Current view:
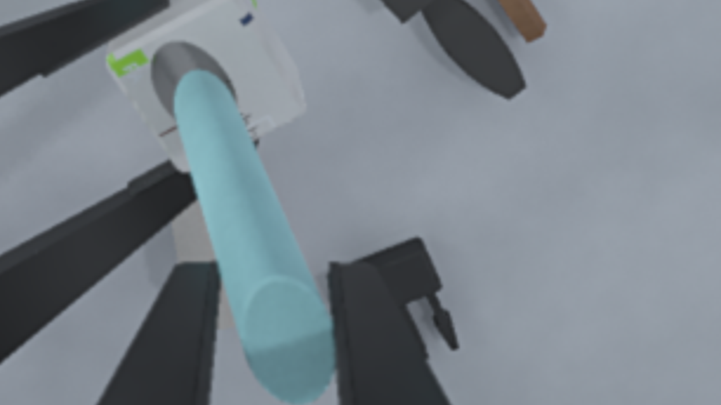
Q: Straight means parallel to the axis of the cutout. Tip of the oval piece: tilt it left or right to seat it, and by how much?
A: Right by 8°
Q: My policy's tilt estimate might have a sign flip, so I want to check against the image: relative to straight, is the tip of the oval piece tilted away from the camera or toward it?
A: The tip is tilted away from the camera.
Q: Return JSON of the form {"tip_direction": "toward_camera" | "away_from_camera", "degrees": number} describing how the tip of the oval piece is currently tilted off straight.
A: {"tip_direction": "away_from_camera", "degrees": 4}
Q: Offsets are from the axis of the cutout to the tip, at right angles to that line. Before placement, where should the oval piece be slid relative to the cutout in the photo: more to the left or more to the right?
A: It should be slid more to the left.
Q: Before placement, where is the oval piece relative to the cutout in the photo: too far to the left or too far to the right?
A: It's too far to the right.
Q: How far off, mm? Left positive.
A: -2.7 mm
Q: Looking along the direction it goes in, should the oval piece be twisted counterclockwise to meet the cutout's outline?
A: Yes.
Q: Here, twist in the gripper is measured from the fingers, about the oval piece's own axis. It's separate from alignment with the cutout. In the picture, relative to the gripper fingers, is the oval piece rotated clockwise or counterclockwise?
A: It's rotated counterclockwise.
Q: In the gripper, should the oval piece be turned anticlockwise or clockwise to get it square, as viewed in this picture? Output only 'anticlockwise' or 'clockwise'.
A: clockwise
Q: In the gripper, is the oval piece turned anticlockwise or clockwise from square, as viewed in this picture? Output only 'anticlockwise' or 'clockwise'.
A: anticlockwise
